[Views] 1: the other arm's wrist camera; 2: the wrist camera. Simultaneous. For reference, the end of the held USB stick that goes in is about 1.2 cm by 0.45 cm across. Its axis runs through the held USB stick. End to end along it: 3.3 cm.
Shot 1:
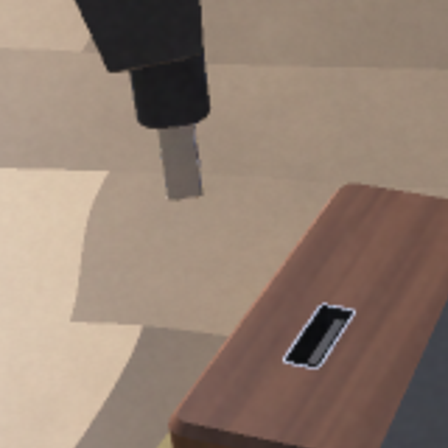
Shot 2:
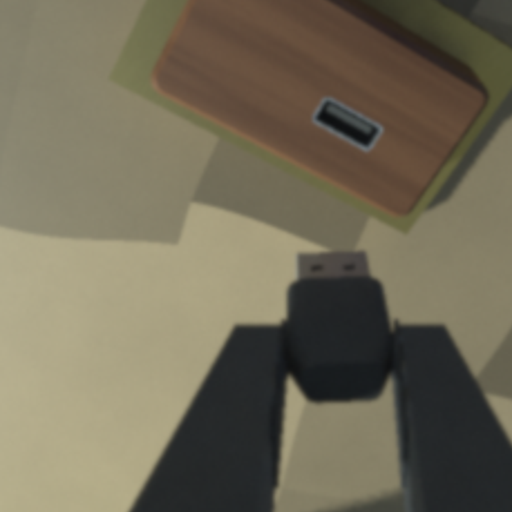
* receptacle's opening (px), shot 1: (319, 335)
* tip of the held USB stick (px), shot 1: (183, 173)
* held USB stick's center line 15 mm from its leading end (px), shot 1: (169, 77)
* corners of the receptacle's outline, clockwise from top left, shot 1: (321, 305), (354, 311), (317, 368), (283, 361)
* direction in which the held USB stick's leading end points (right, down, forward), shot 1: [0.00, 0.87, 0.49]
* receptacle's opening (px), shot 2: (347, 124)
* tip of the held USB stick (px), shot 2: (331, 262)
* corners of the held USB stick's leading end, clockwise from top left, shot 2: (296, 252), (366, 250), (366, 272), (297, 274)
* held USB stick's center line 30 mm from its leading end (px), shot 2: (341, 370)
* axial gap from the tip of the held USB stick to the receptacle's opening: 27.5 mm
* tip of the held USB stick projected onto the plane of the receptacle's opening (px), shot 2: (326, 195)
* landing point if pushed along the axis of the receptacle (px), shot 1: (207, 335)
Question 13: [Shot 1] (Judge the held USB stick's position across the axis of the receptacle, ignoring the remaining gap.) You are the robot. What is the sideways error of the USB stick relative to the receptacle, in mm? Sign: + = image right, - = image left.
-15.3 mm
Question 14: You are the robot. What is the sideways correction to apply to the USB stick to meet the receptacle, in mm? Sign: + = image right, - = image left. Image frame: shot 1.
+15.3 mm
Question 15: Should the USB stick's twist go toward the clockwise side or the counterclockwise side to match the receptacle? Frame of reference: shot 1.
clockwise
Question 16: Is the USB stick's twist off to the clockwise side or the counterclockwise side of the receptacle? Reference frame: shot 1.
counterclockwise
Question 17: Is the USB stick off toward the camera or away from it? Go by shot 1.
away
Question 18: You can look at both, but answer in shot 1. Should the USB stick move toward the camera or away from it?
toward
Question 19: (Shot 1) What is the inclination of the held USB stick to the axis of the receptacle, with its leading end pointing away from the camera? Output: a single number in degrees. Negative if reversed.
1
